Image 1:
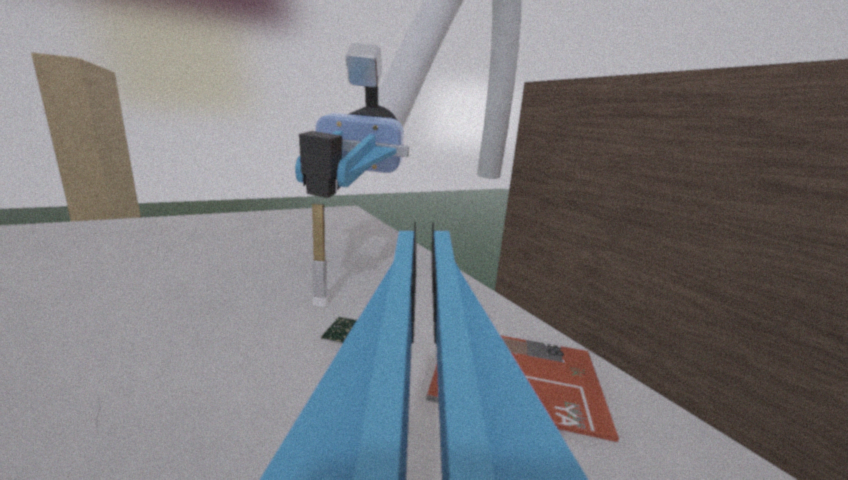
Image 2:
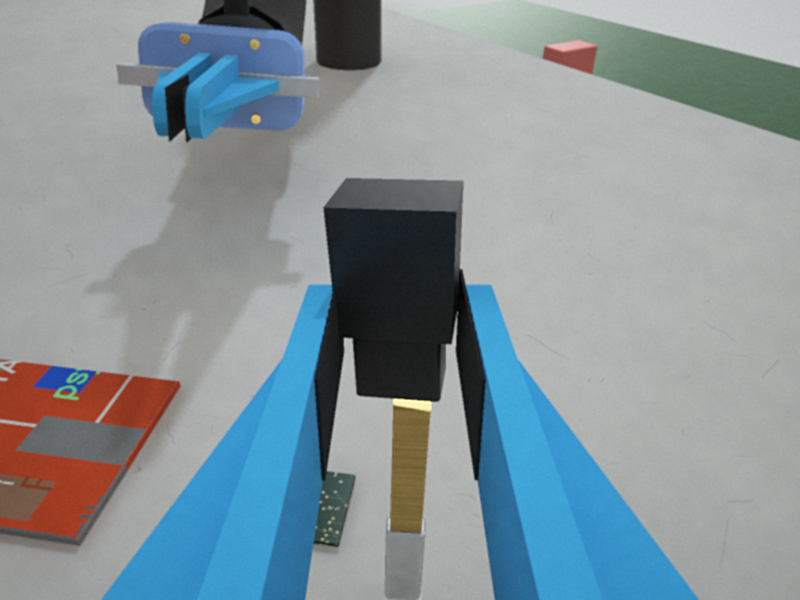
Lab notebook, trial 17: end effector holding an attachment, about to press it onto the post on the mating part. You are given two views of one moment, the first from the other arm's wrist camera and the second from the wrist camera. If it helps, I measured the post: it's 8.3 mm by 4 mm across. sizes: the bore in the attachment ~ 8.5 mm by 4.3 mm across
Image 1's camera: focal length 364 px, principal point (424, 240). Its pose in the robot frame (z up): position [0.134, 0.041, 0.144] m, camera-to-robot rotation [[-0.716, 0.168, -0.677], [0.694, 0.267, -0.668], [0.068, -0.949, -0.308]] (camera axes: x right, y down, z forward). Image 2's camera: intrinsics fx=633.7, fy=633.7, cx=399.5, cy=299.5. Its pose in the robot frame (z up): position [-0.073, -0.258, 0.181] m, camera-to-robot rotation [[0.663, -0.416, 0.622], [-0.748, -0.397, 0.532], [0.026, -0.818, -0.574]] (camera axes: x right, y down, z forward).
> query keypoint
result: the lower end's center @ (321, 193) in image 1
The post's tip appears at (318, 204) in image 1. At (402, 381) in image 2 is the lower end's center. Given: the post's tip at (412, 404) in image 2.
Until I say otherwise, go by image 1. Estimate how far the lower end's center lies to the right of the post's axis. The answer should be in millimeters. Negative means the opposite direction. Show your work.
Lower end at (321, 193), post at (318, 204)
Gap along the axis ≈ 7.8 mm
Pushed straight on, it lands at (321, 204)
Its miss has a component of 3.7 px to the right
Scale that way ≈ 1.44 px/mm
Offset = 3.7 / 1.44 = 2.6 mm
So: +2.6
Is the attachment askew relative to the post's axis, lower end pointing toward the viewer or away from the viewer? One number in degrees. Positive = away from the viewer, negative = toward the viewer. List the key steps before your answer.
If it were straight, the attachment would be seen about 79° from end-on
It's seen about 71° from end-on
Its rear end leans 79 - 71 = 8° toward the viewer, so its lower end points away from the viewer
So: +8
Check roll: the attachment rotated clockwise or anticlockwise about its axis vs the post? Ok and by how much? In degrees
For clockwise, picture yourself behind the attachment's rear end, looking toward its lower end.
Clockwise, 7 degrees
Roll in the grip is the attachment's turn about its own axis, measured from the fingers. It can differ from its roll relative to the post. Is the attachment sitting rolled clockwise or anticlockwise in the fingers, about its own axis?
Clockwise
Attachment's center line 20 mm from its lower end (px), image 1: (321, 166)
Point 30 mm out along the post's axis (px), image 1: (317, 162)
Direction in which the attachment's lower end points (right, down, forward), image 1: [-0.11, 0.90, 0.43]
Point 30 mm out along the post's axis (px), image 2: (417, 292)
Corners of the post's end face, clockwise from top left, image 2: (393, 397), (430, 398), (430, 411), (392, 410)
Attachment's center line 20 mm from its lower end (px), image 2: (399, 298)
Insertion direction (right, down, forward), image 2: [-0.03, 0.82, 0.57]
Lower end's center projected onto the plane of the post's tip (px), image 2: (401, 407)
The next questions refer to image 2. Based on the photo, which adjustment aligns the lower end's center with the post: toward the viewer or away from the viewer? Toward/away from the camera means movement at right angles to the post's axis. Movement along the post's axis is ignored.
Away
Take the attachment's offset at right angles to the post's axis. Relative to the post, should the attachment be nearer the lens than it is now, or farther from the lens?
Farther
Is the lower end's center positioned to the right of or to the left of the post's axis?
Left
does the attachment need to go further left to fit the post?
no
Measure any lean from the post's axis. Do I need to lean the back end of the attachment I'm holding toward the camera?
Yes.
